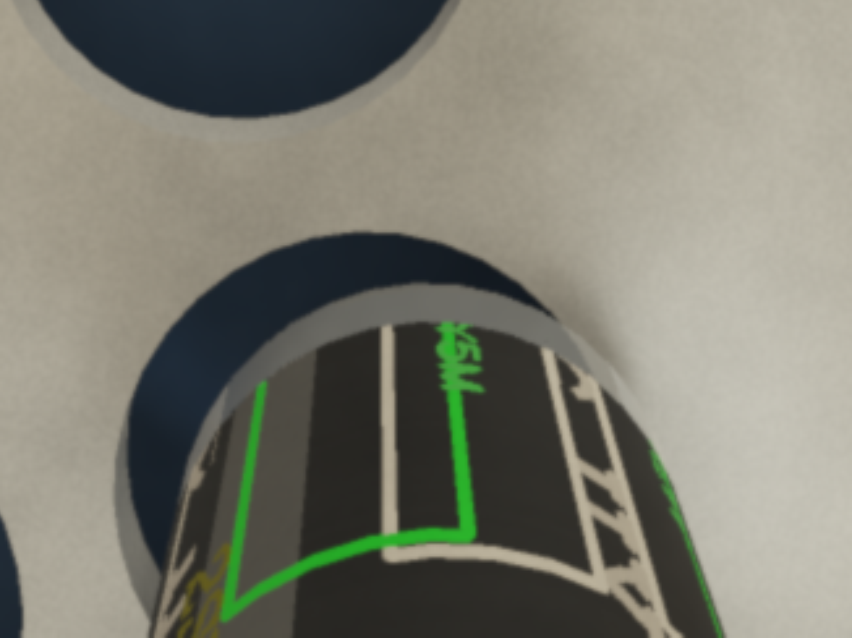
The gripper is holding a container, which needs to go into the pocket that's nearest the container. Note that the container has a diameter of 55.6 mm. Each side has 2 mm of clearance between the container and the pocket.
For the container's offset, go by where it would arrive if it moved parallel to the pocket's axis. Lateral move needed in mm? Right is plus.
-6.7 mm

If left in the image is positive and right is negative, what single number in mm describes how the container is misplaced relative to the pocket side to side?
-6.7 mm

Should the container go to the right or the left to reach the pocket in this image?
The left
